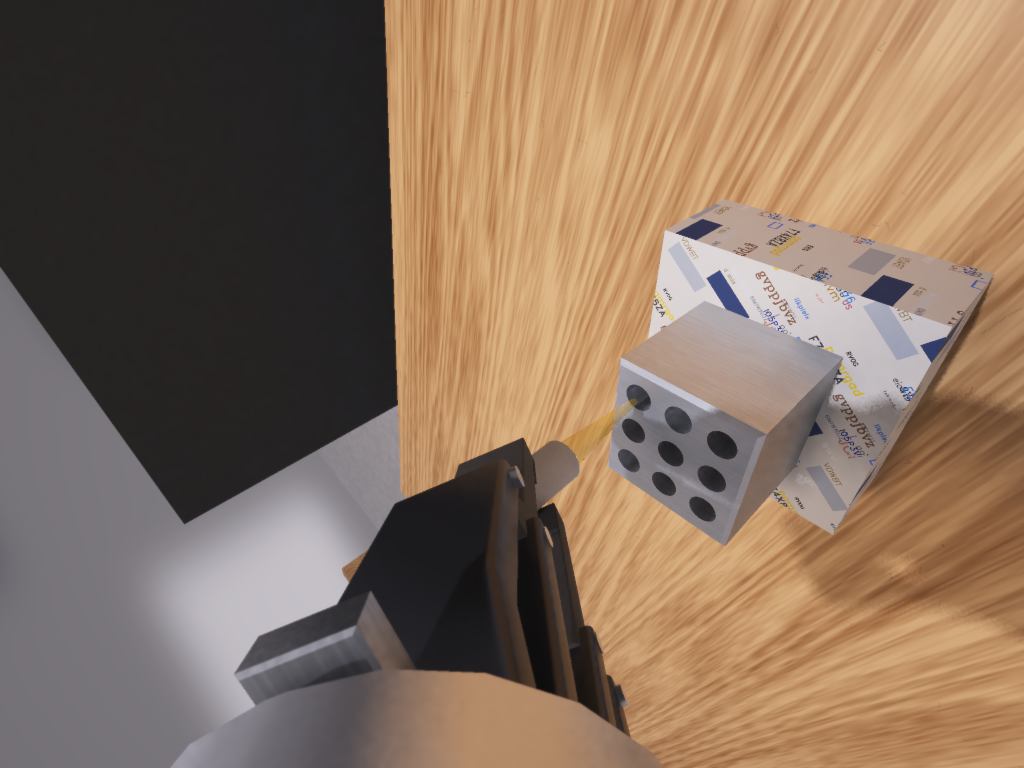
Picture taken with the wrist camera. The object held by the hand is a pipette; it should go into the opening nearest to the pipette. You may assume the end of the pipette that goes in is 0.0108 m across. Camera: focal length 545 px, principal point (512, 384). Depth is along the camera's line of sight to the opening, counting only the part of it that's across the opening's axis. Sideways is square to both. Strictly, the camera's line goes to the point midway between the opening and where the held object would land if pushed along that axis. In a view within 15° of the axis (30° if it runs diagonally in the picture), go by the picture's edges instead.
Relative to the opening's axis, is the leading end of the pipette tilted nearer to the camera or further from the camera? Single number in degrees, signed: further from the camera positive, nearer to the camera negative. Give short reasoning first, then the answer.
If it were straight, the pipette would be seen about 50° from end-on
It's seen about 44° from end-on
Its rear end leans 50 - 44 = 6° nearer to the camera, so its leading end points further from the camera
Final answer: +6
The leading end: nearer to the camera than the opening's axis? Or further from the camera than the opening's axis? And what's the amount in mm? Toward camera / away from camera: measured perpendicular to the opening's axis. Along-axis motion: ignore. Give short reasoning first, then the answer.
Leading end at (635, 400), opening at (638, 397)
Gap along the axis ≈ 2.2 mm
Pushed straight in, it lands at (638, 398)
Its miss has a component of 0.2 px further from the camera
Scale that way ≈ 1.66 px/mm
Offset = 0.2 / 1.66 = 0.1 mm
Final answer: 0.1 mm further
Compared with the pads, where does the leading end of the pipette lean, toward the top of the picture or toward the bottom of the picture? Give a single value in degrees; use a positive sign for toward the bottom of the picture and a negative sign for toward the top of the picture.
+2
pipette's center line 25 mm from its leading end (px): (598, 430)
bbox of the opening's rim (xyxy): [626, 384, 650, 410]
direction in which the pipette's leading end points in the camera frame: [0.68, -0.42, 0.60]
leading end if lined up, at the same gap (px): (635, 400)
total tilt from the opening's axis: 6°
